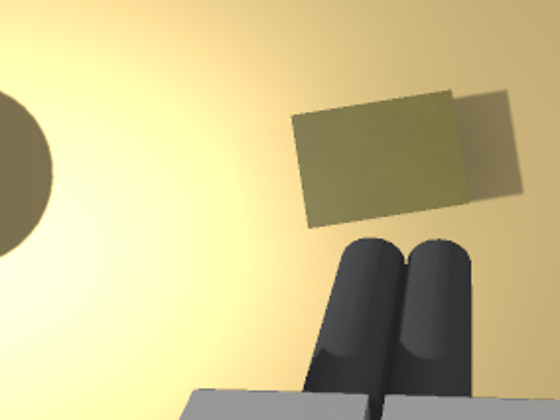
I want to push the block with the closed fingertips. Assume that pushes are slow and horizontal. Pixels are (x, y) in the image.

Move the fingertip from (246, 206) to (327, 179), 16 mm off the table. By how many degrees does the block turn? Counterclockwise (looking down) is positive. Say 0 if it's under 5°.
0
